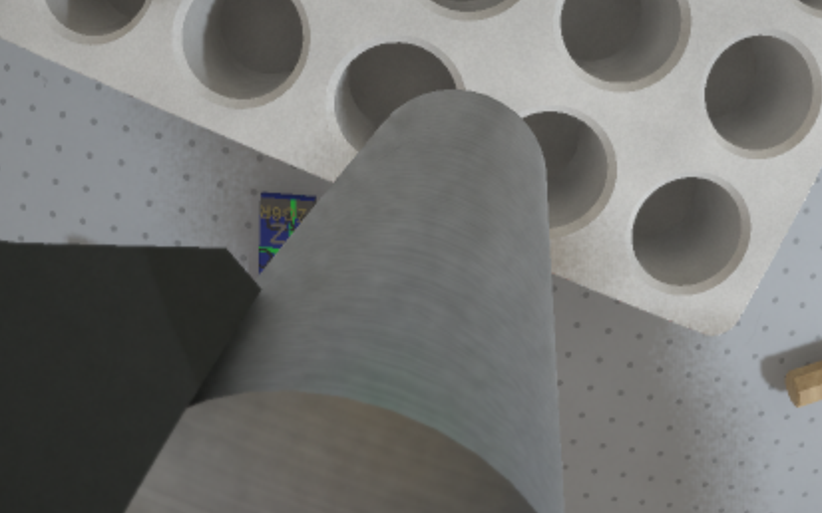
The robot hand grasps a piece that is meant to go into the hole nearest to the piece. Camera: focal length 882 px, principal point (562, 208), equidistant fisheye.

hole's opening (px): (396, 105)
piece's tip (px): (454, 180)
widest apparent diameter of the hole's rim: 126 px
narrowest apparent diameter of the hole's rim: 123 px
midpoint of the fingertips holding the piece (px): (362, 449)
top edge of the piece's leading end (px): (452, 89)
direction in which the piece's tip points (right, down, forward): [-0.03, -0.29, 0.96]
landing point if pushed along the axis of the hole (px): (445, 103)
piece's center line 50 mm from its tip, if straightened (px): (471, 301)

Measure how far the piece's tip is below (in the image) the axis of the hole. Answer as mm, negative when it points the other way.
0

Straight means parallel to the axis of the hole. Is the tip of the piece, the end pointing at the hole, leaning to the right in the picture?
Yes
